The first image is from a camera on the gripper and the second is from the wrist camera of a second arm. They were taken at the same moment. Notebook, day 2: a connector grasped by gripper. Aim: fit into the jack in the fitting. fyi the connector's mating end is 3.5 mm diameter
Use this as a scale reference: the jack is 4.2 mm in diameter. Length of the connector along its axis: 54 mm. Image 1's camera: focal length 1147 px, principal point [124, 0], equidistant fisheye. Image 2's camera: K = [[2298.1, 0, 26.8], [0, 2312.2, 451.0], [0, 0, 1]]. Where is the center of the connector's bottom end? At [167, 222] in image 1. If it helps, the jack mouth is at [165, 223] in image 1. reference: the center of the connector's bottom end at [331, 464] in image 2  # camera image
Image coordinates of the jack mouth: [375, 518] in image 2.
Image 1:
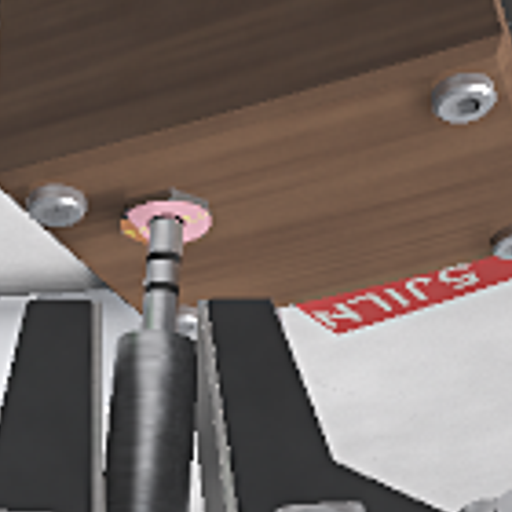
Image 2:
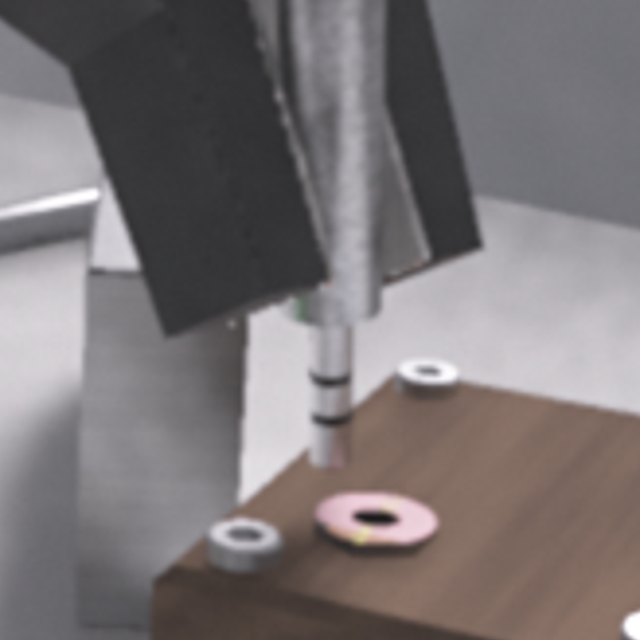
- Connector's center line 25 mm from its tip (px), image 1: [149, 452]
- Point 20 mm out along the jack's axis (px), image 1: [171, 394]
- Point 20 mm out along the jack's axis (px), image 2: [394, 285]
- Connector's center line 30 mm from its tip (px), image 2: [330, 116]
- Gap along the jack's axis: 3.0 mm
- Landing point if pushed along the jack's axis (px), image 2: [328, 496]
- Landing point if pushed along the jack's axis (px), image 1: [166, 197]

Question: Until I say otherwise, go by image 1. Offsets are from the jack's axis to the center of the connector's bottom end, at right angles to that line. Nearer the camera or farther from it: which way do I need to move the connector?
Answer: Farther from it.

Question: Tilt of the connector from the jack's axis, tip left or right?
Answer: Right

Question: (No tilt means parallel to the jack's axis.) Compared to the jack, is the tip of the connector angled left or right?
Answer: Right.

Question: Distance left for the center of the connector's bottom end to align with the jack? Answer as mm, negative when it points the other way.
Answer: 0.1
